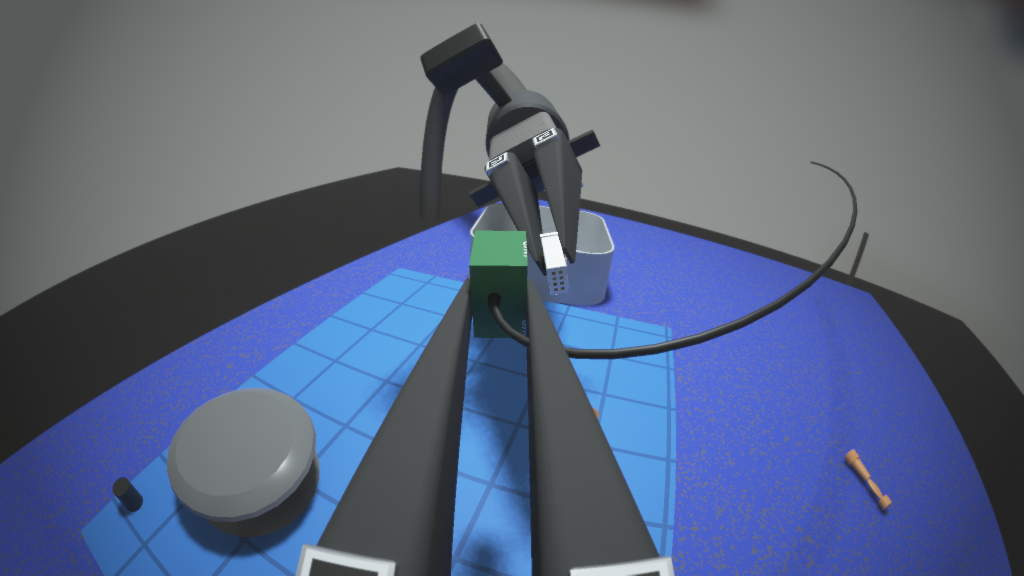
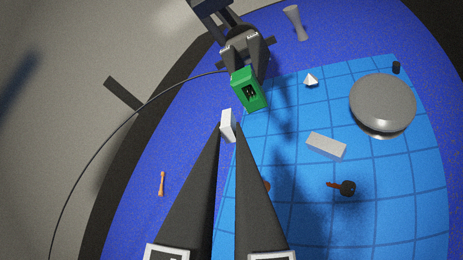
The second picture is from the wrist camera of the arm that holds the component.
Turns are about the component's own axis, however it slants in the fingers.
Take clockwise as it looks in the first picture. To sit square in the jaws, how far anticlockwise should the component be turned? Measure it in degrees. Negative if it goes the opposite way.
19
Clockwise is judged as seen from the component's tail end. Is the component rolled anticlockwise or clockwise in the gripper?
anticlockwise
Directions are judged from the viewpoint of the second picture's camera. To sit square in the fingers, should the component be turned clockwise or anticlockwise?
clockwise
